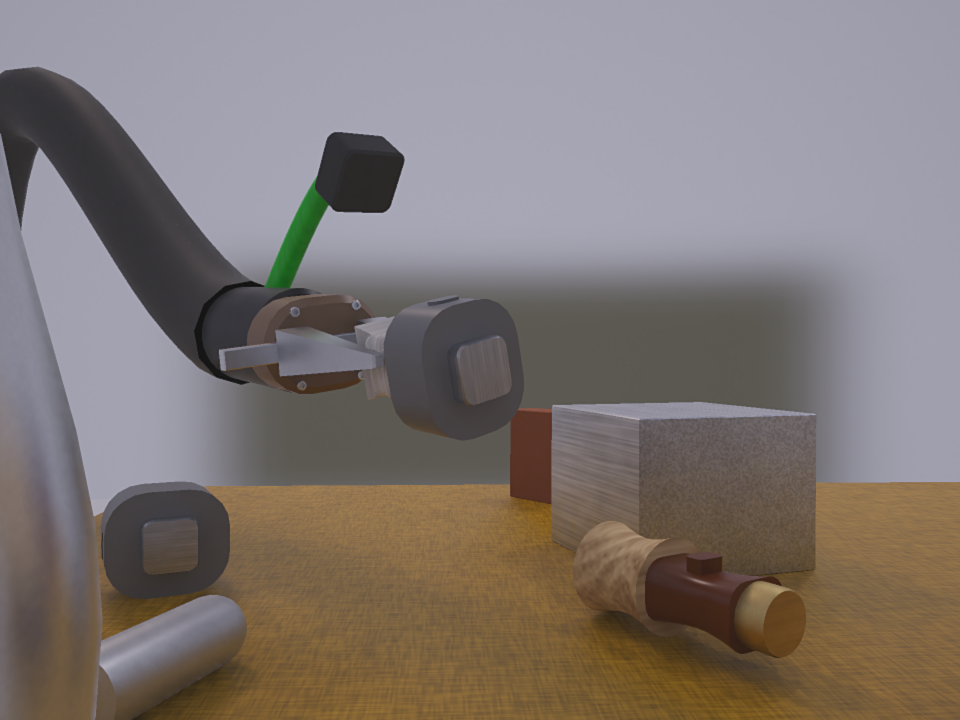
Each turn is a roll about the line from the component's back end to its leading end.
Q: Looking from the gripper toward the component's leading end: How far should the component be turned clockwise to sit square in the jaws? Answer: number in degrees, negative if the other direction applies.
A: -6
